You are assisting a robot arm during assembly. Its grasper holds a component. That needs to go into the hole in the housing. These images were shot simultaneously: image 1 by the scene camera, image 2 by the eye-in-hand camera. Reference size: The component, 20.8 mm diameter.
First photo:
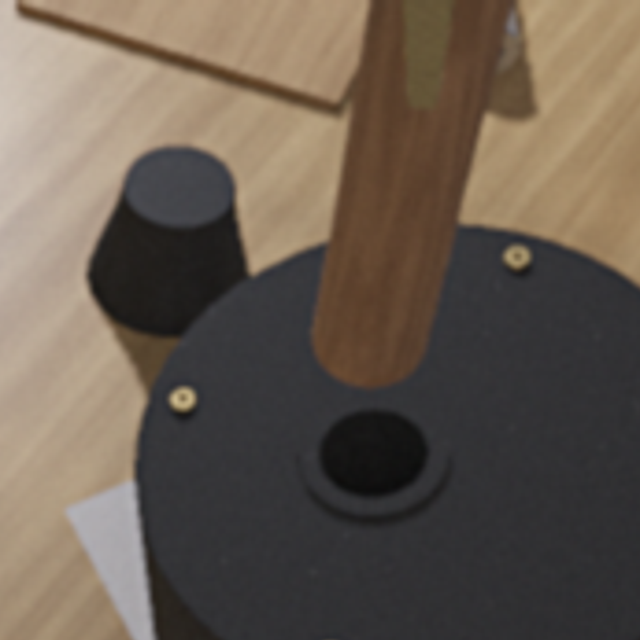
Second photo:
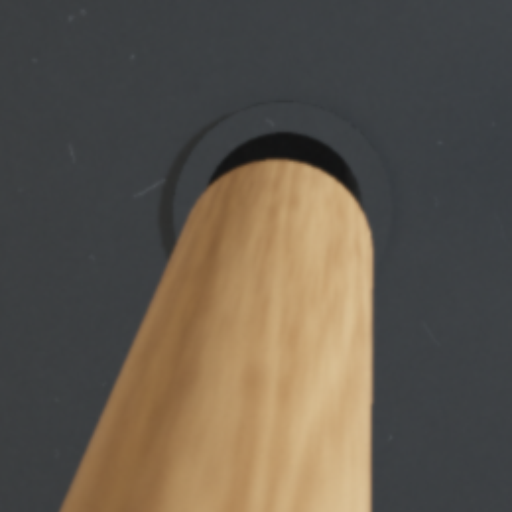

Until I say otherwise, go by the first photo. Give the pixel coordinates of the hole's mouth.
x=373, y=453

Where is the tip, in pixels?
x=368, y=344

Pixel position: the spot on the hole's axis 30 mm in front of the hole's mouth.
x=376, y=360

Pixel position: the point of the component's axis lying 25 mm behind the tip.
x=384, y=266

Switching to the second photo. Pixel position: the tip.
x=277, y=249

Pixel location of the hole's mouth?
x=282, y=213

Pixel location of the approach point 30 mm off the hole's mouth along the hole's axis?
x=289, y=251

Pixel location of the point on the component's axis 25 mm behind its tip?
x=262, y=320

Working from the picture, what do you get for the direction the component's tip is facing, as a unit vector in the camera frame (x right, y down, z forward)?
[0.12, -0.40, 0.91]

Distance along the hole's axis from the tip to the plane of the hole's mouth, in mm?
37 mm

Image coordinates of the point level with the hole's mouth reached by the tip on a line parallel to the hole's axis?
x=270, y=203

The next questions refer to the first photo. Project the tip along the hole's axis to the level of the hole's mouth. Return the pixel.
x=364, y=459

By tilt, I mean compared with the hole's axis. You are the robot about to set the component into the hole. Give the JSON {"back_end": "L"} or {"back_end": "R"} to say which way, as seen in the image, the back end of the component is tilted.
{"back_end": "R"}

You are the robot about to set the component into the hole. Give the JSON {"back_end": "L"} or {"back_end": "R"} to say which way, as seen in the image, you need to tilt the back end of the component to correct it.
{"back_end": "L"}

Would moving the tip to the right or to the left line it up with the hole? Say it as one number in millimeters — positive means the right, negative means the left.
+2

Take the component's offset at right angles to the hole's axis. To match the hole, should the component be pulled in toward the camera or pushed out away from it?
Pushed out

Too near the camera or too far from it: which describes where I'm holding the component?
Too near the camera.

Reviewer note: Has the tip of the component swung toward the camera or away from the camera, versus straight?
The tip has swung 5° away from the camera.

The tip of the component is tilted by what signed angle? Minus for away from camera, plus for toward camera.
-5°

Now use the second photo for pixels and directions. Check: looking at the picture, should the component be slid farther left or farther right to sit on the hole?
Farther right

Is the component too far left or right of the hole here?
left
